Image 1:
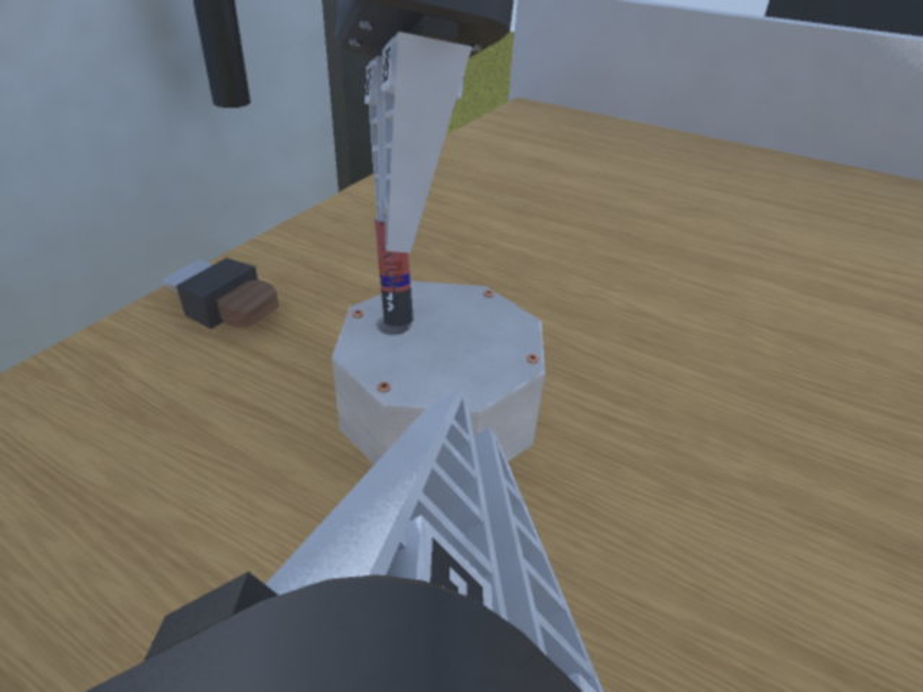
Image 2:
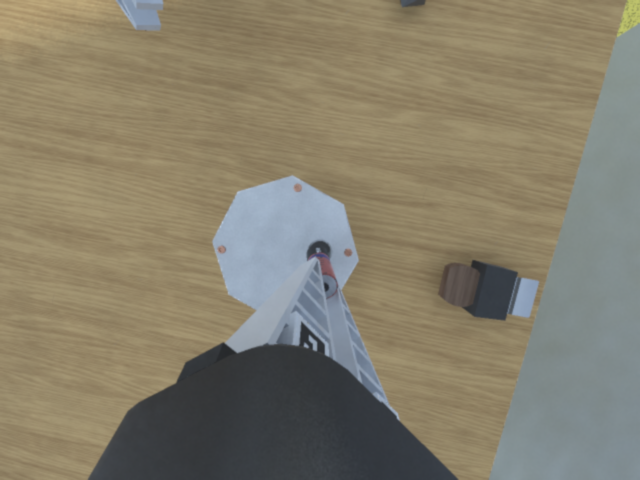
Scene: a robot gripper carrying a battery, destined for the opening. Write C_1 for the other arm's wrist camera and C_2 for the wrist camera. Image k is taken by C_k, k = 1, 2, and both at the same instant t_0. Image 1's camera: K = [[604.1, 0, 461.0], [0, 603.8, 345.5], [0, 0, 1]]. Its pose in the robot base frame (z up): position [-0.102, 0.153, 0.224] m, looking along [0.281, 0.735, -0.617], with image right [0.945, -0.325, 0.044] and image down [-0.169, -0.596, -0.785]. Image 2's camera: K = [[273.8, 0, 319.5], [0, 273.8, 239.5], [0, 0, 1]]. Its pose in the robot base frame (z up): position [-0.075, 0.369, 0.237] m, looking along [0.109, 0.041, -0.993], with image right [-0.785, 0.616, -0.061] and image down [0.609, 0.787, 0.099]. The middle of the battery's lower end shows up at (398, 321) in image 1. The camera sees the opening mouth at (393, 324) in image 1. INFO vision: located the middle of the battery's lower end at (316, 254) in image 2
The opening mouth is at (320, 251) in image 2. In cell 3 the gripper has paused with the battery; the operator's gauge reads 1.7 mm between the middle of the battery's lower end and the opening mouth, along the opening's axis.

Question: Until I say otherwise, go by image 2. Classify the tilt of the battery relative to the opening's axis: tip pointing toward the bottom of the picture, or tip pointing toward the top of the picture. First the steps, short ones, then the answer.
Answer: Tip at (316, 254)
50 mm back along its center line: (324, 286)
If it were straight, that would be at (309, 269)
The difference has a component of 18.2 px toward the bottom of the picture
At about 1.95 px/mm, that's 18.2 / 1.95 = 9.3 mm
Its rear end leans asin(9.3 / 50) = 11° that way, so its tip points toward the top of the picture
Answer: up
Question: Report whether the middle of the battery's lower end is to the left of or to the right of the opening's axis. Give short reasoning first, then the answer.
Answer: Tip at (316, 254), opening at (320, 251)
Gap along the axis ≈ 1.7 mm
Pushed straight in, it lands at (317, 253)
Its miss has a component of 3.0 px left
Scale that way ≈ 1.45 px/mm
Offset = 3.0 / 1.45 = 2.1 mm
Answer: left
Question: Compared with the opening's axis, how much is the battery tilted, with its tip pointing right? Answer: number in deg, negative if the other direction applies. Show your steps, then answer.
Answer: Tip at (316, 254)
50 mm back along its center line: (324, 286)
If it were straight, that would be at (309, 269)
The difference has a component of 14.3 px right
At about 1.98 px/mm, that's 14.3 / 1.98 = 7.2 mm
Its rear end leans asin(7.2 / 50) = 8° that way, so its tip points left
Answer: -8
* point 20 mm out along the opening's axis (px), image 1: (392, 289)
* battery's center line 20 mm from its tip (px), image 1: (395, 281)
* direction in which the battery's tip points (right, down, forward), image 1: [0.03, 0.90, 0.43]
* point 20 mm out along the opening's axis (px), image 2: (318, 256)
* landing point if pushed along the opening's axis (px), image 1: (398, 324)
